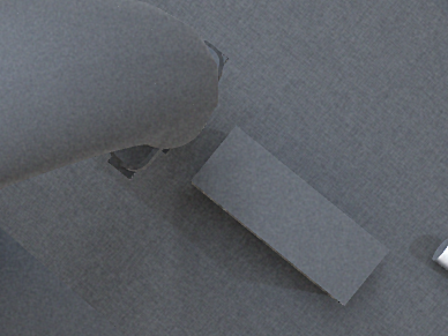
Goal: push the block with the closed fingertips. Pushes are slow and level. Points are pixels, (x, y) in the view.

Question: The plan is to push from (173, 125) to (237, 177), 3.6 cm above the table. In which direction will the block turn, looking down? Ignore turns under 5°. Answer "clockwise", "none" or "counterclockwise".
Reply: none
